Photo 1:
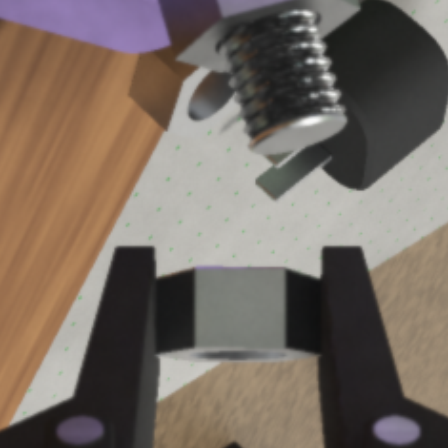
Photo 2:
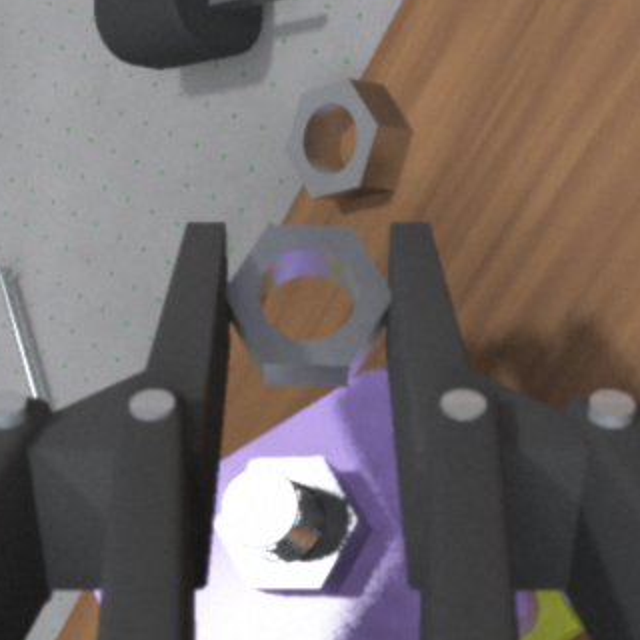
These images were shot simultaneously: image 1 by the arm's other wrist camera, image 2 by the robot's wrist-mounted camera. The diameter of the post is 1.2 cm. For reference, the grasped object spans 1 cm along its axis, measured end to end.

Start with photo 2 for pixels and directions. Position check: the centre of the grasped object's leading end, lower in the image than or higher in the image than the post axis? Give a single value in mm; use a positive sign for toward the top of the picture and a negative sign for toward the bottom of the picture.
23.7
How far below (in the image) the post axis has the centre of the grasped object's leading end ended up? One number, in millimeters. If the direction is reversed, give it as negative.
-23.7
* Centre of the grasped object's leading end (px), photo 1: (238, 277)
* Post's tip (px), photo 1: (299, 137)
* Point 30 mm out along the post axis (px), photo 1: (374, 390)
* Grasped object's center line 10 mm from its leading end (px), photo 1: (238, 354)
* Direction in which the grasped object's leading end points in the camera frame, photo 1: [0.00, -1.00, 0.10]
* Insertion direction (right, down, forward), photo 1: [-0.28, -0.96, 0.09]
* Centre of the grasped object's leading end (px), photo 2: (308, 318)
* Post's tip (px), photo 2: (258, 506)
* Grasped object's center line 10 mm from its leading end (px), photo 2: (308, 294)
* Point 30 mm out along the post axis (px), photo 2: (180, 462)
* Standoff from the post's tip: 10.2 mm
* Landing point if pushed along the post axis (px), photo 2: (327, 340)
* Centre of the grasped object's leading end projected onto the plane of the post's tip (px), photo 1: (216, 204)
